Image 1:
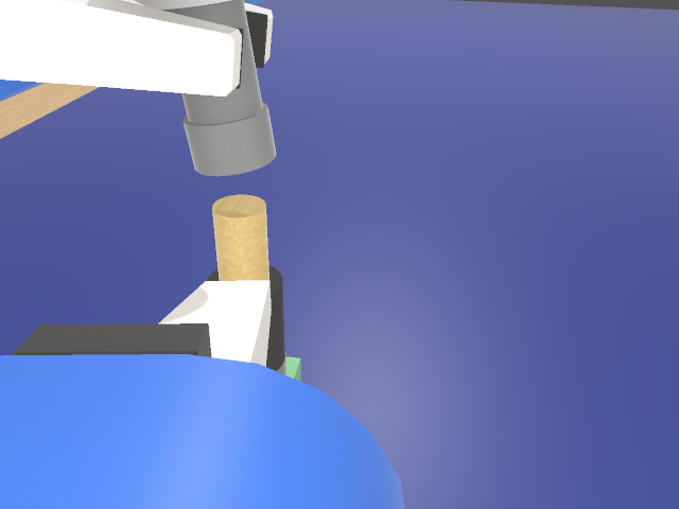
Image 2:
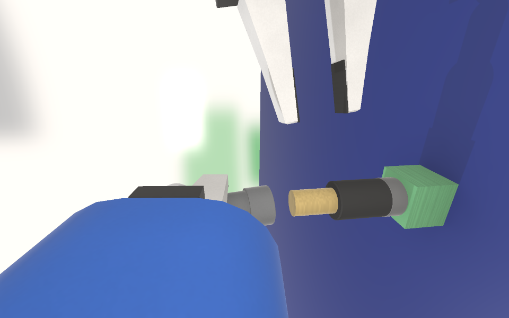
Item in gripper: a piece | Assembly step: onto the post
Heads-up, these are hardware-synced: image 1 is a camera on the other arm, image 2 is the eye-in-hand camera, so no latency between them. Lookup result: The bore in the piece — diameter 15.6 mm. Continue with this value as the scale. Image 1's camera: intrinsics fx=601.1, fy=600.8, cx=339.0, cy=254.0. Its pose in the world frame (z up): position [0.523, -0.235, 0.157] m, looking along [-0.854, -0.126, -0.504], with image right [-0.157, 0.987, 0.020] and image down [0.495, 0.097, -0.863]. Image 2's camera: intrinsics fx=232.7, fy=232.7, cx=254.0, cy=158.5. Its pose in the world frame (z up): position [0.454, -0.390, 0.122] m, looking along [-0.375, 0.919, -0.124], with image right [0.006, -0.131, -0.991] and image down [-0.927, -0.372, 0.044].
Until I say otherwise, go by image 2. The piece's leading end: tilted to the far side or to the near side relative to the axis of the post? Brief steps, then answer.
If it were straight, the piece would be seen about 80° from end-on
It's seen about 74° from end-on
Its rear end leans 80 - 74 = 6° to the near side, so its leading end points to the far side
Final answer: far side

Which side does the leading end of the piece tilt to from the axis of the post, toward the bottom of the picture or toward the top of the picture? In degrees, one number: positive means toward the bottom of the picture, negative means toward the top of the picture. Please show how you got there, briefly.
Leading end at (269, 204)
10 mm back along its center line: (251, 207)
If it were straight, that would be at (250, 205)
The difference has a component of 1.6 px toward the bottom of the picture
At about 1.89 px/mm, that's 1.6 / 1.89 = 0.8 mm
Its rear end leans asin(0.8 / 10) = 5° that way, so its leading end points toward the top of the picture
Final answer: -5

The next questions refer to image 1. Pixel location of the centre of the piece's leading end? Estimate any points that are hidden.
(235, 161)

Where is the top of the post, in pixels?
(239, 205)

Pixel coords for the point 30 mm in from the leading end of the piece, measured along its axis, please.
(210, 40)

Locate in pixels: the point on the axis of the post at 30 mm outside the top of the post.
(231, 94)

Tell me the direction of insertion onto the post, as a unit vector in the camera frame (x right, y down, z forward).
[-0.02, 0.86, 0.50]

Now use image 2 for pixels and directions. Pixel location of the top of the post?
(291, 203)

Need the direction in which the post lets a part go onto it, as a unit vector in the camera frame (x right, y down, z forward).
[0.99, -0.04, 0.12]

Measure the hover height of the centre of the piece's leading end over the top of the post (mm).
12.9 mm

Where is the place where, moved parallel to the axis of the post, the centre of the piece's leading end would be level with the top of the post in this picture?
(291, 202)

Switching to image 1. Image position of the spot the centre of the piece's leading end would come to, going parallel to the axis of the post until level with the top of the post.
(239, 206)
